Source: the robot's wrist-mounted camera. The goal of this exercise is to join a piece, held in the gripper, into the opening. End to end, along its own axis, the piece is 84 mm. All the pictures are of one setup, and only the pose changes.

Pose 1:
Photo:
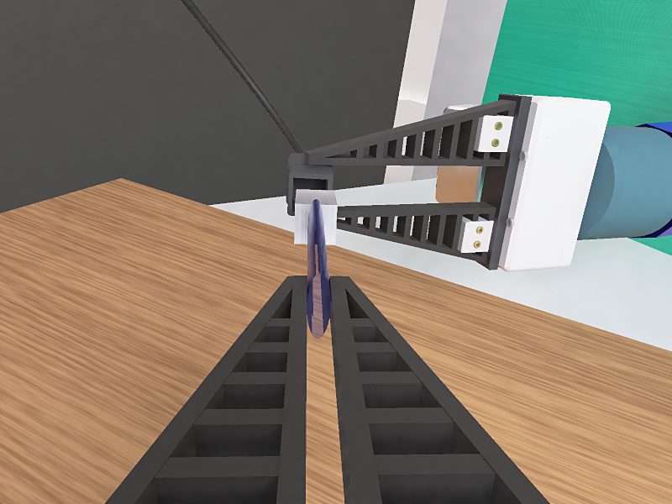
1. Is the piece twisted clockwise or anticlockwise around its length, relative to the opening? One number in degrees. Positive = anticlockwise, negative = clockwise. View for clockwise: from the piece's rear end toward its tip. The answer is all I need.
+1

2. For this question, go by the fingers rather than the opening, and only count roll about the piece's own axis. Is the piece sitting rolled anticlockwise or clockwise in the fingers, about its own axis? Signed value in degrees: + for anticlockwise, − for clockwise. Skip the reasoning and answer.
-1

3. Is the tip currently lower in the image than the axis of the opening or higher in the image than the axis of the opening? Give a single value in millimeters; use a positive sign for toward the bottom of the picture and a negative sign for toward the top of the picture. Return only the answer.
-0.4

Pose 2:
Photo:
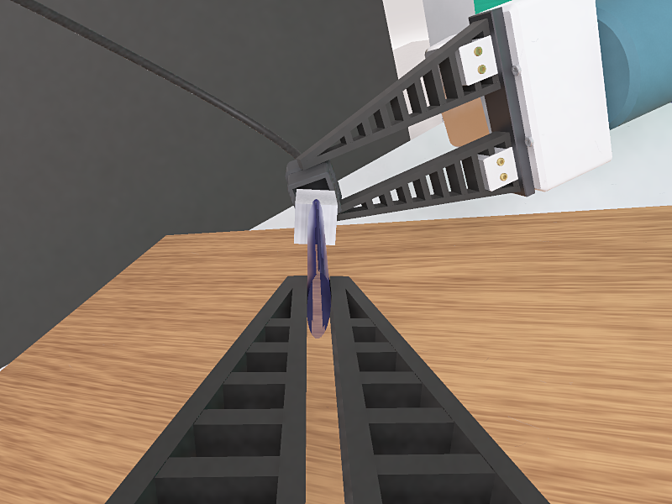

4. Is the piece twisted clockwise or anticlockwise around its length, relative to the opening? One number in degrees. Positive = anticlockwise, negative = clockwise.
-22

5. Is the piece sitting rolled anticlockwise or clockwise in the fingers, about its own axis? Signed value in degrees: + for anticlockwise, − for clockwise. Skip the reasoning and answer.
-2

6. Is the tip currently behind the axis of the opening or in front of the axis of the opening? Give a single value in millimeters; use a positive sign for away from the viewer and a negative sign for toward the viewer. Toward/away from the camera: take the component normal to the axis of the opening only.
-1.9

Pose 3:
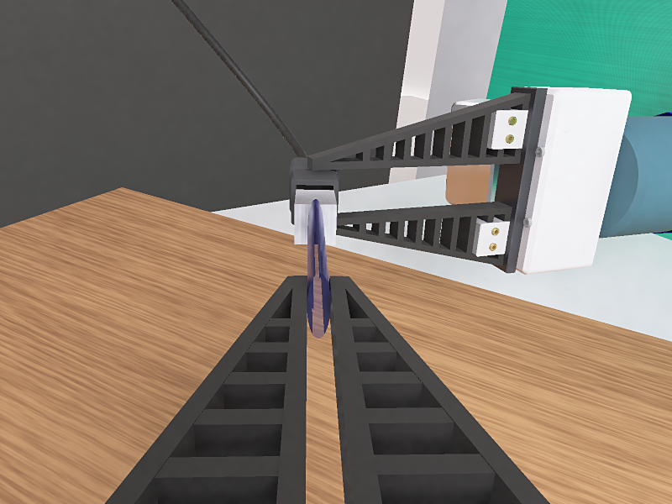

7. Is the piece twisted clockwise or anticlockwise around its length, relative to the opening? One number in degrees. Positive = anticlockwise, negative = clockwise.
0

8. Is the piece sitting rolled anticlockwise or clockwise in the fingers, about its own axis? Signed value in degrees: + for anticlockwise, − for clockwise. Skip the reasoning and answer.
0

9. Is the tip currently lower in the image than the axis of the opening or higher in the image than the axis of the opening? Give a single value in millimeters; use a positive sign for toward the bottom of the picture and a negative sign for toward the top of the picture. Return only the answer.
0.0

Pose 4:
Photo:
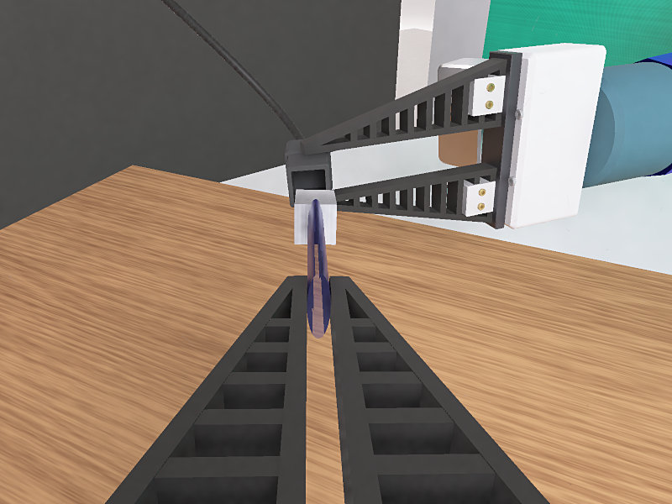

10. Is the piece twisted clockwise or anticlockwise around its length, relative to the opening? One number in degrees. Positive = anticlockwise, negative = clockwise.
-5

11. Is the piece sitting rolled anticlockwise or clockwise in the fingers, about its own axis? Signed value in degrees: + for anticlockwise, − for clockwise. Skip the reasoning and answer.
0

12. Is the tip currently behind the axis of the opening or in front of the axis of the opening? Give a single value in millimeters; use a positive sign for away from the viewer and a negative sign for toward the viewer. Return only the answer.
-1.2

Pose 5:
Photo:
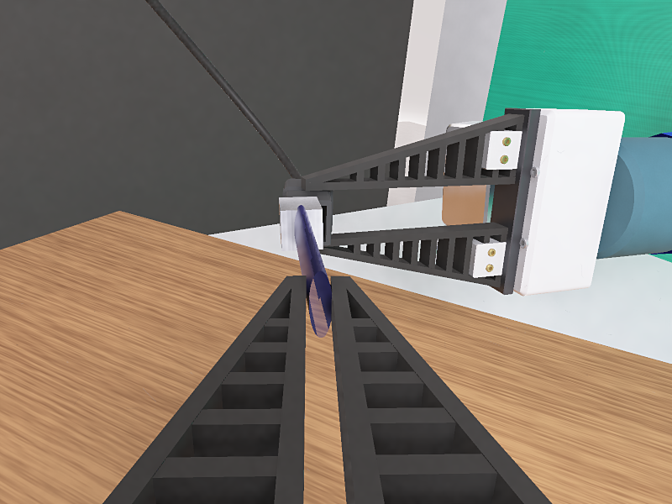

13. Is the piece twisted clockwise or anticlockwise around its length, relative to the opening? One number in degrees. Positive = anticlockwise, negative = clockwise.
+2

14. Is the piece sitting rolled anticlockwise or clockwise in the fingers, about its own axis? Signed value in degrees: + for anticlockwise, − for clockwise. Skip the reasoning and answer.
+2

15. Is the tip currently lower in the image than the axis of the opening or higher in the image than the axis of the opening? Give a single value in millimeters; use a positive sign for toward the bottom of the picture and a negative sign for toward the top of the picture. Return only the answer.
-4.1
